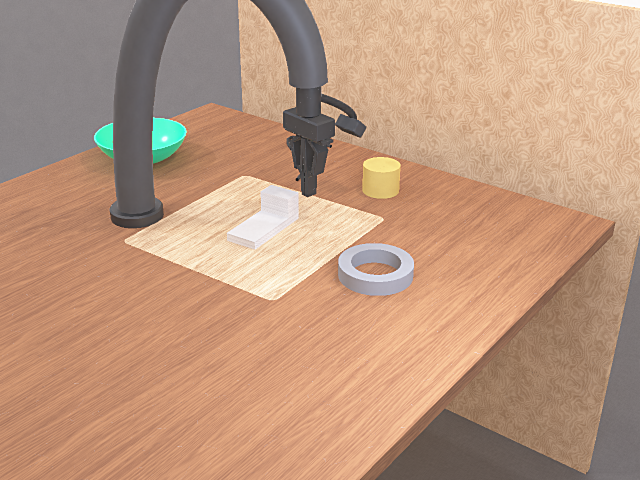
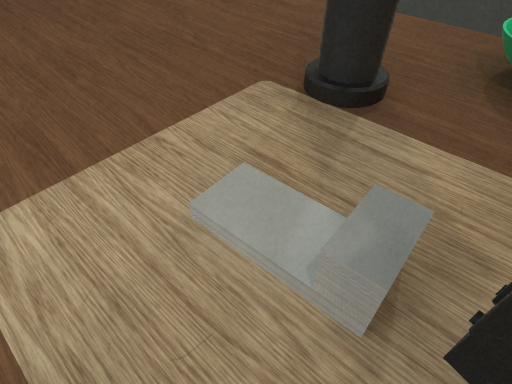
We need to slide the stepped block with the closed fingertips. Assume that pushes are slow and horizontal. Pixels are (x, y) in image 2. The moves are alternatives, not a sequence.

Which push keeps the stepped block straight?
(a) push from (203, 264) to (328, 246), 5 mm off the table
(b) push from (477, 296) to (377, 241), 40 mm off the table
(b)

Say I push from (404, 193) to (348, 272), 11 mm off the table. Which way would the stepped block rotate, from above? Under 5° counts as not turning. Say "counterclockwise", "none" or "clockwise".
clockwise

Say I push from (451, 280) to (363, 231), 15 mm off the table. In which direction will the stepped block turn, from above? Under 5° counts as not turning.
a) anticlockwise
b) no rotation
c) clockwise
a

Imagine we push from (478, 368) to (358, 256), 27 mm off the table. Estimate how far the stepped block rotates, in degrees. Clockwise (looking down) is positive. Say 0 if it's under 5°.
0

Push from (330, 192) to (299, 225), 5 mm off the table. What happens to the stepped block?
It slides, and turns counterclockwise by about 20° (seen from above).

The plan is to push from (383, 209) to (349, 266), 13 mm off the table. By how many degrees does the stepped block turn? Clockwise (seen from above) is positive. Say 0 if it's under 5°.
35

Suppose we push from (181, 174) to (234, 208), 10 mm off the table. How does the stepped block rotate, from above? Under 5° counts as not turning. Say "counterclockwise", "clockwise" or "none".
none
